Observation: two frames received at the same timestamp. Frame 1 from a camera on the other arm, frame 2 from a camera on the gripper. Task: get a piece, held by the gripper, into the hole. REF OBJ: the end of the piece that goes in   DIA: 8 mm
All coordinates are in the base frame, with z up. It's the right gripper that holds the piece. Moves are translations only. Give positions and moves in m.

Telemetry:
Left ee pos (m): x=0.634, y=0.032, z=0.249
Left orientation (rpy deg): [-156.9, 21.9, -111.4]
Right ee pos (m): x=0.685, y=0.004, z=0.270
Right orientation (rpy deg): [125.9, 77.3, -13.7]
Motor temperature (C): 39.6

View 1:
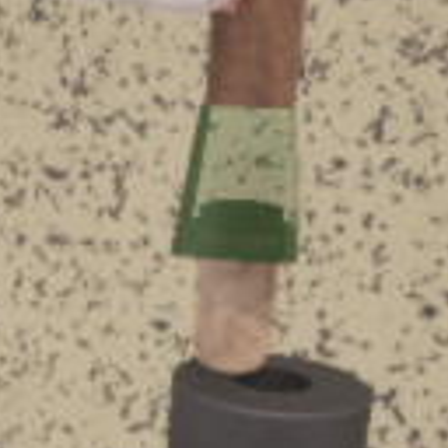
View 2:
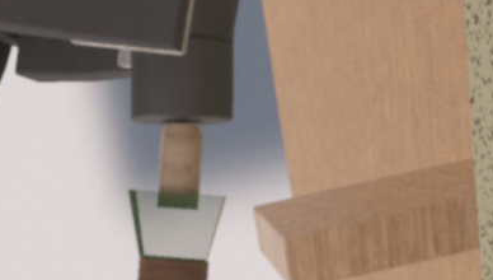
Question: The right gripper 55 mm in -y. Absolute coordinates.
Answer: x=0.685, y=-0.051, z=0.270
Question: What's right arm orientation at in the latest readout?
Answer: [125.9, 77.3, -13.7]
